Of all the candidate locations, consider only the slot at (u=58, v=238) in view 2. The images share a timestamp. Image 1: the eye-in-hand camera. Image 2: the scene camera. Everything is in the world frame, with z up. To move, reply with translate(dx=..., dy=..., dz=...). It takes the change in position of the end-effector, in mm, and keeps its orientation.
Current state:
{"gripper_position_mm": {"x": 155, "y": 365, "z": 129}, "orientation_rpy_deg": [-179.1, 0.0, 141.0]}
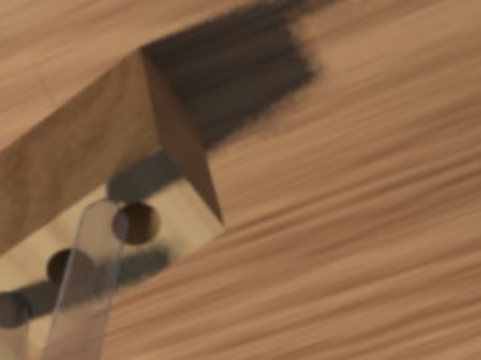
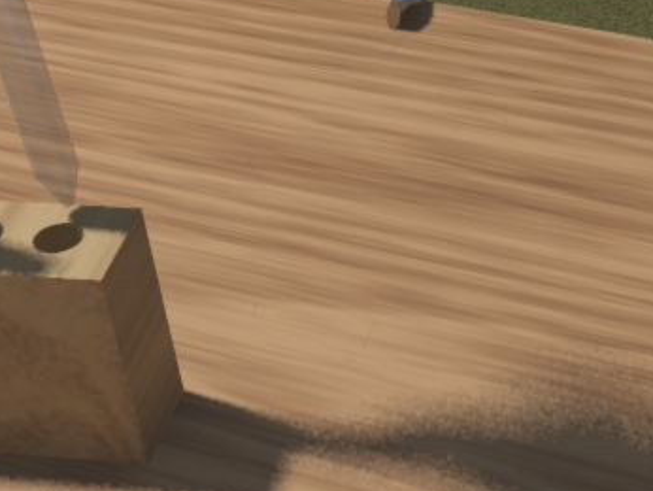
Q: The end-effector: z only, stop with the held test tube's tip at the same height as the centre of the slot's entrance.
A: translate(dx=0, dy=0, dz=-2)
